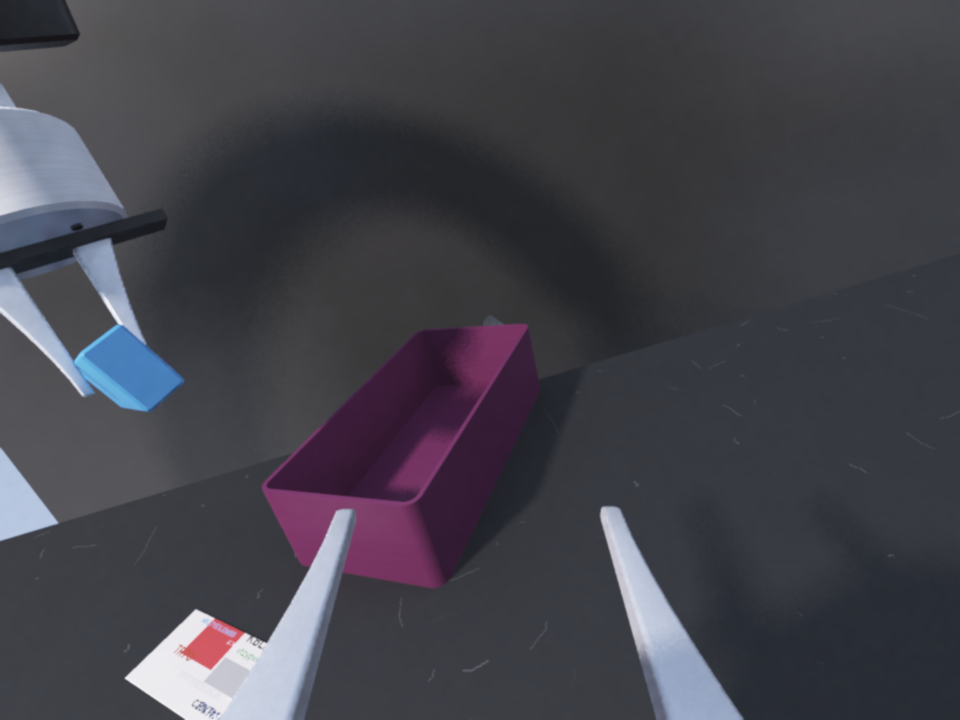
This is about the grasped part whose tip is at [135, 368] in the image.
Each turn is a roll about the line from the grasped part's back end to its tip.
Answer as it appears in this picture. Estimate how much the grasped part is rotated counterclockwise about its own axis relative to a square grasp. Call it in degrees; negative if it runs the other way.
17
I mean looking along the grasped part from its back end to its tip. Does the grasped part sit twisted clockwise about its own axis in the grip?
Yes
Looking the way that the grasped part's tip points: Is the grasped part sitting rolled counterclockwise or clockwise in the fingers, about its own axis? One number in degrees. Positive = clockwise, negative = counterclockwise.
17
